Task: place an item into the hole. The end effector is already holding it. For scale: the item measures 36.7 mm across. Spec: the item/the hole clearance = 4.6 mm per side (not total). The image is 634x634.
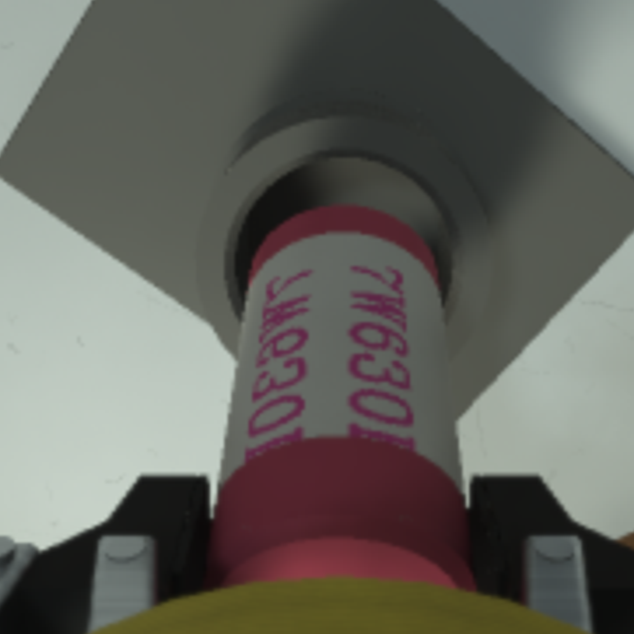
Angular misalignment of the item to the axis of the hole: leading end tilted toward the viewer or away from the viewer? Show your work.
Leading end at (344, 281)
50 mm back along its center line: (341, 470)
If it were straight, that would be at (345, 386)
The difference has a component of 91.6 px away from the viewer
At about 5.96 px/mm, that's 91.6 / 5.96 = 15.4 mm
Its rear end leans asin(15.4 / 50) = 18° that way, so its leading end points toward the viewer
So: Toward
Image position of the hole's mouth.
(343, 271)
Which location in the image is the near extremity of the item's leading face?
(342, 208)
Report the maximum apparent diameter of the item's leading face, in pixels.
165 px
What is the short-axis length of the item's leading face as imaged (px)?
136 px
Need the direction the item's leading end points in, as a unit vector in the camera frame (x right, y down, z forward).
[0.01, -0.68, 0.73]
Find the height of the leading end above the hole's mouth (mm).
10.4 mm
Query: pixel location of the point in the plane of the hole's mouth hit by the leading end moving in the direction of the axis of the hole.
(343, 266)
